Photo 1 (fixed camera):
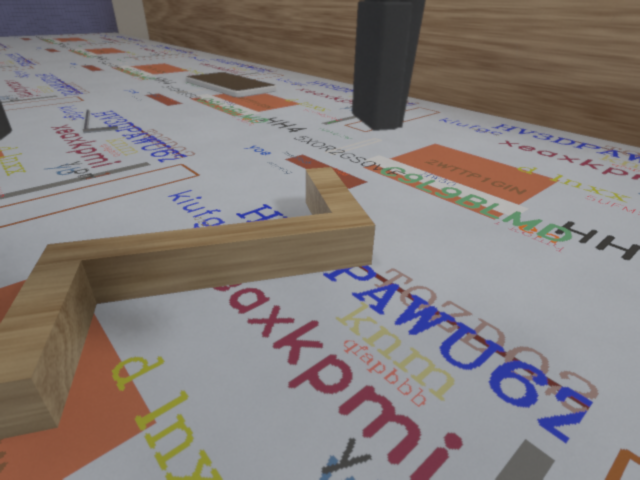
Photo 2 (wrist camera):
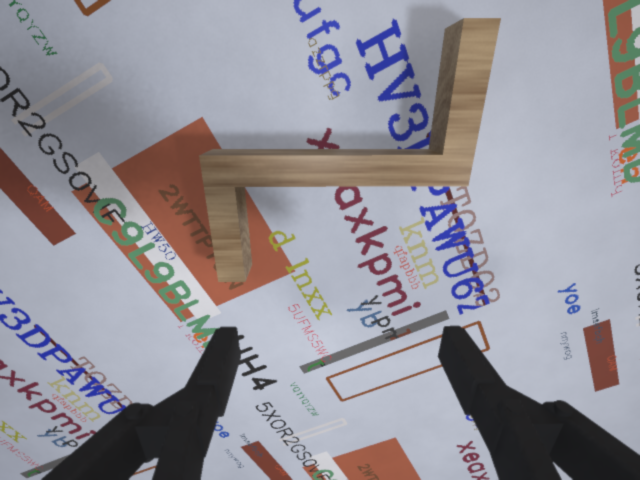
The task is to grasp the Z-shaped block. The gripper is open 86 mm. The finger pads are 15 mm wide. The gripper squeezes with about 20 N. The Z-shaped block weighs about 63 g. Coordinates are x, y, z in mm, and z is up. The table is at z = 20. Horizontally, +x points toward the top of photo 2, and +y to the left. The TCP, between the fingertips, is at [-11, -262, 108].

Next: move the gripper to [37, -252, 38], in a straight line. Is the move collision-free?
No.

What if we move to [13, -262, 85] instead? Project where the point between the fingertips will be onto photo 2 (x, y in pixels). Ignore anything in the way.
[338, 267]

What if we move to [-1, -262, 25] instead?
[331, 241]

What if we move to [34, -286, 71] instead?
[387, 214]
